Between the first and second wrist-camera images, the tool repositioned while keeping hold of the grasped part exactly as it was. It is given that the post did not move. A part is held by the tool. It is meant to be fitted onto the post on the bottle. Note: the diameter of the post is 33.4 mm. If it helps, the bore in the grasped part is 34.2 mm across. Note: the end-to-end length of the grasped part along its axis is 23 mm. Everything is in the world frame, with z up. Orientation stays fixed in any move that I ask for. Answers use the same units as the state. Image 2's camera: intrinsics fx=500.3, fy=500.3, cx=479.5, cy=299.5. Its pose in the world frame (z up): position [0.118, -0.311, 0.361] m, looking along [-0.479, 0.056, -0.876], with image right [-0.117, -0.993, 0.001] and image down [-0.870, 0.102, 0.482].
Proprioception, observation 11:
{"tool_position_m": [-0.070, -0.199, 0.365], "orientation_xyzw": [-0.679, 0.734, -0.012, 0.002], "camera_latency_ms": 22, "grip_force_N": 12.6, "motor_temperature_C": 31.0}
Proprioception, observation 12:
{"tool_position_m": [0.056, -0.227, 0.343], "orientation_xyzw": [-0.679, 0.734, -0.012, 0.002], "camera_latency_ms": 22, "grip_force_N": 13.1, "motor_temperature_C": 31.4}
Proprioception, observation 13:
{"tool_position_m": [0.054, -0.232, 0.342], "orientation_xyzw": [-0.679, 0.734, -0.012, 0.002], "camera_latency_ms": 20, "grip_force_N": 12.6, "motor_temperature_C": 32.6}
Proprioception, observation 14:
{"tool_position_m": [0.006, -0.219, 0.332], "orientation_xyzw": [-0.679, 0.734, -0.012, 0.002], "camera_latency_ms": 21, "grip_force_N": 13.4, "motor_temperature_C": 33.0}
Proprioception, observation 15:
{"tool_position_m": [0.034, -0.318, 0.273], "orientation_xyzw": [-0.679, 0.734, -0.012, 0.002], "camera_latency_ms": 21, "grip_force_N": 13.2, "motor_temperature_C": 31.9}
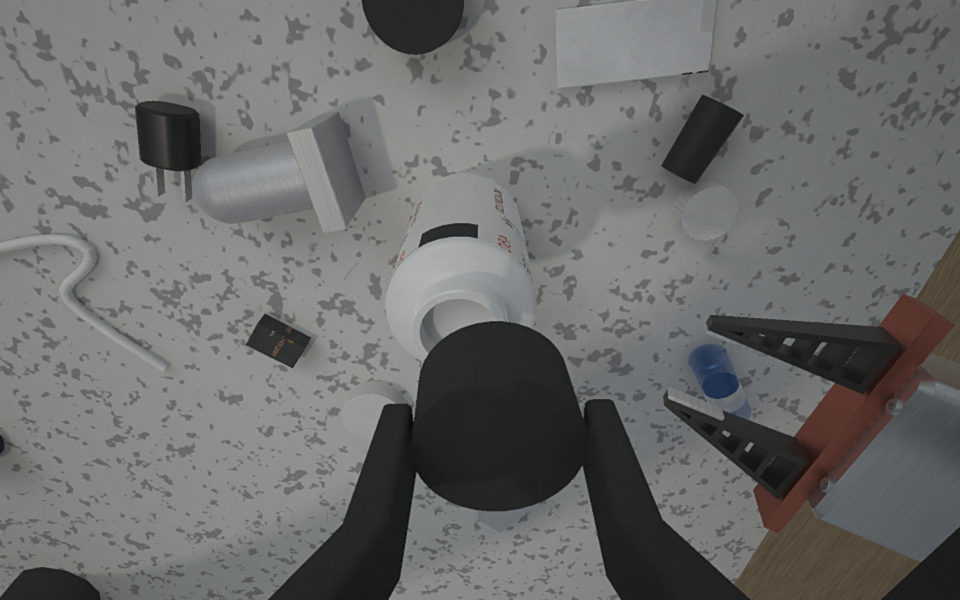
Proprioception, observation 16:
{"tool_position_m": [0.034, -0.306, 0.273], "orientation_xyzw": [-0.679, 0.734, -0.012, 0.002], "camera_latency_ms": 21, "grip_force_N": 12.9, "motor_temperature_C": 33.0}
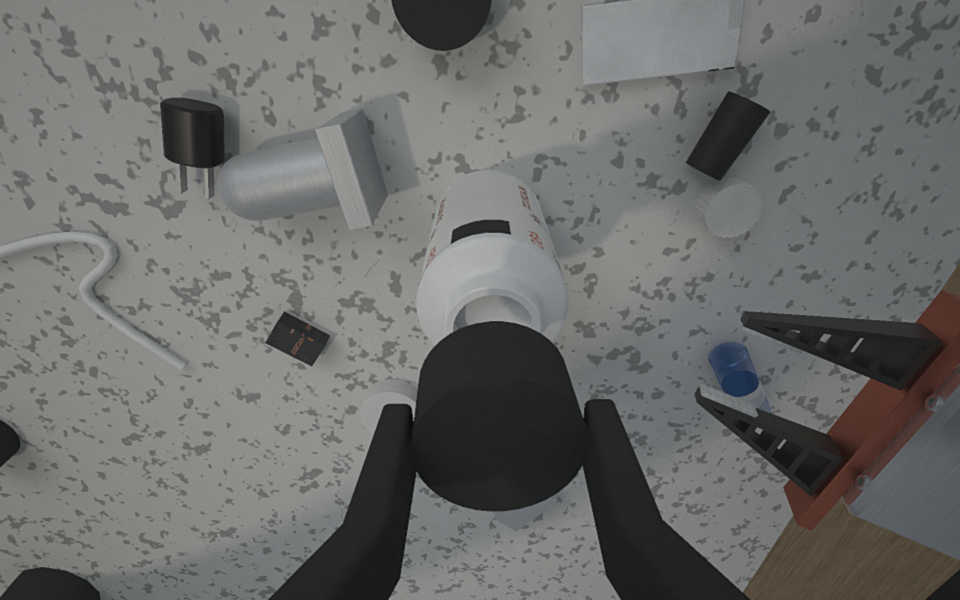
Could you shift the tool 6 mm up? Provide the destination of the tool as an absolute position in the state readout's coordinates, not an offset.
[0.034, -0.306, 0.279]

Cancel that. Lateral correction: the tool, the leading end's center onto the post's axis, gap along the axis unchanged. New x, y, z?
[0.026, -0.306, 0.273]

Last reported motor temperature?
33.0 C
